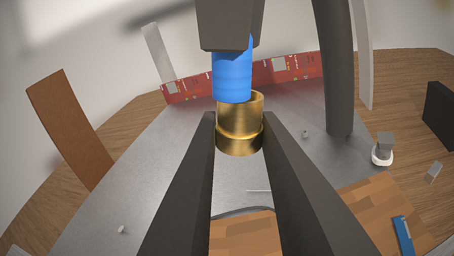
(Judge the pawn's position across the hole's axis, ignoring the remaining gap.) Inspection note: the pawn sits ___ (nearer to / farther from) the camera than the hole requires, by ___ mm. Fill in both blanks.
Nearer to, 3.3 mm
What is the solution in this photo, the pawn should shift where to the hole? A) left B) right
B
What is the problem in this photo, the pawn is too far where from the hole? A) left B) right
A
